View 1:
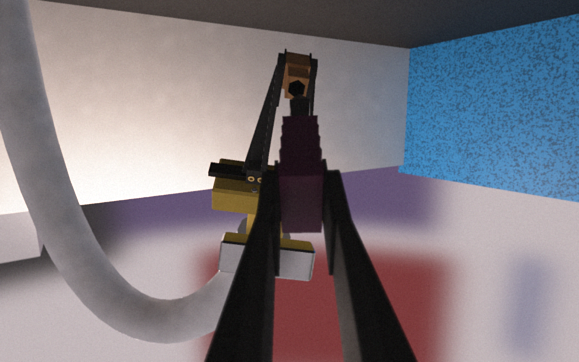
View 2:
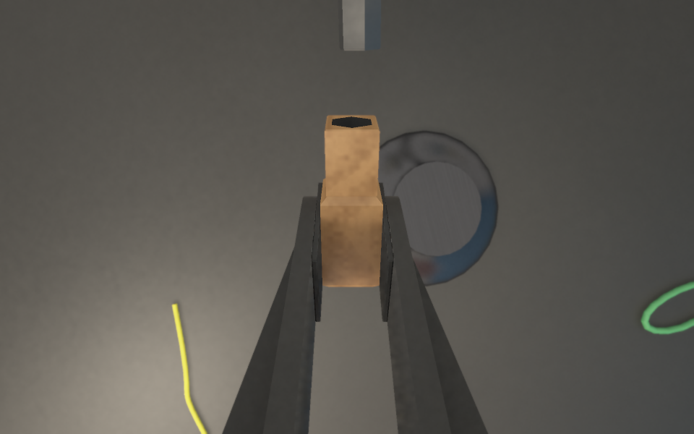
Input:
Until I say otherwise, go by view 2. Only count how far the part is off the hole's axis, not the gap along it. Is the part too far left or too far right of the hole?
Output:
right
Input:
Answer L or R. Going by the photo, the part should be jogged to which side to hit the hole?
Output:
L
